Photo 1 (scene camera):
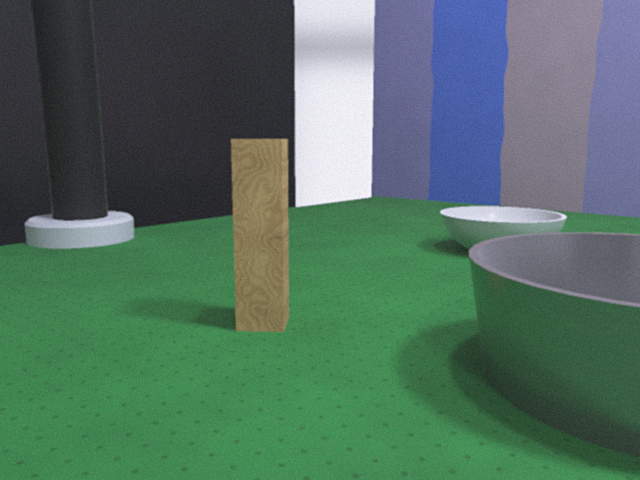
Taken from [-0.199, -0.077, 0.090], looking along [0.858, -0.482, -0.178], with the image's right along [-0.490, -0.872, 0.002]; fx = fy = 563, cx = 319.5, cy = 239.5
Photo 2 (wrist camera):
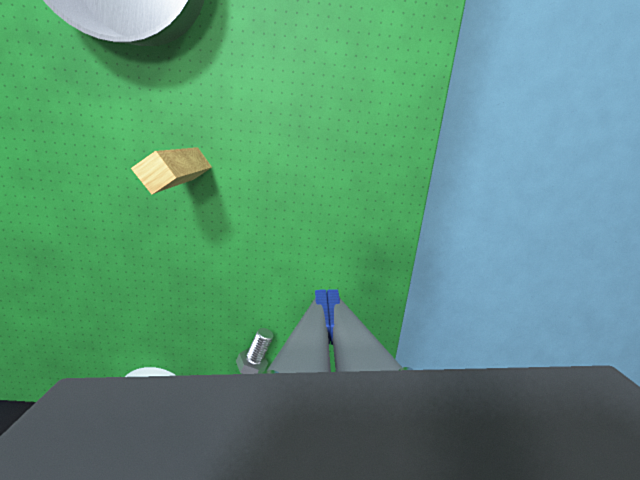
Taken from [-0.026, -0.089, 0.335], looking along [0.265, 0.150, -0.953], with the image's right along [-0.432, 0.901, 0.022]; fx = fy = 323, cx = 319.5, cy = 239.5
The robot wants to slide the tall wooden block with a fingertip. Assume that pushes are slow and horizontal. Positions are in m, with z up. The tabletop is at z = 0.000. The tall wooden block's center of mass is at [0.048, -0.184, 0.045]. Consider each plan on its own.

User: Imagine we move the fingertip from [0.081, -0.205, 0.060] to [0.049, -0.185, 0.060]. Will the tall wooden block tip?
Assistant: Yes.

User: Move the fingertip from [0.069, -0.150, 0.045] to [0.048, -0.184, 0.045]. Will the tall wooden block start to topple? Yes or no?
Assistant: Yes
